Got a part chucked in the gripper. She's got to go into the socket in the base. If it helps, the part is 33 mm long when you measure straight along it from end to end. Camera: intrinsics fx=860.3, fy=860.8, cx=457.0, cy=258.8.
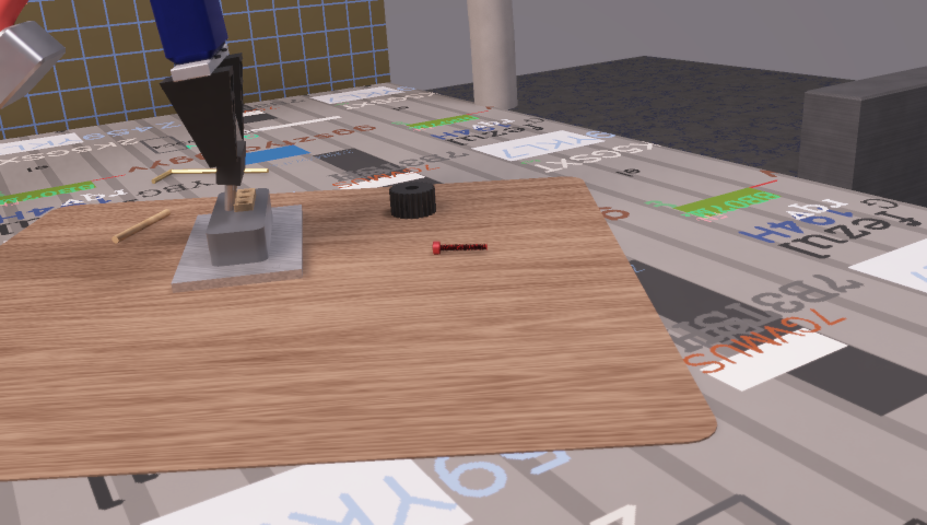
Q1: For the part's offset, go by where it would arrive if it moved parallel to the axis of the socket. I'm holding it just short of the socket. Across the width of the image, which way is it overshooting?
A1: To the left.
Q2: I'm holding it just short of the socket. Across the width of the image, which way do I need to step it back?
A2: To the right.
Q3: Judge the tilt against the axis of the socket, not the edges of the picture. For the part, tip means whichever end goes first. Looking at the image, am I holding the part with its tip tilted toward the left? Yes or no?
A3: Yes
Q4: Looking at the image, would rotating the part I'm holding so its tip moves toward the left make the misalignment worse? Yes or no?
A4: Yes
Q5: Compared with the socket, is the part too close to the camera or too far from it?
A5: Too close
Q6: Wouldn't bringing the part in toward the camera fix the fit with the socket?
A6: No
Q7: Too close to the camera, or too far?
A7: Too close.
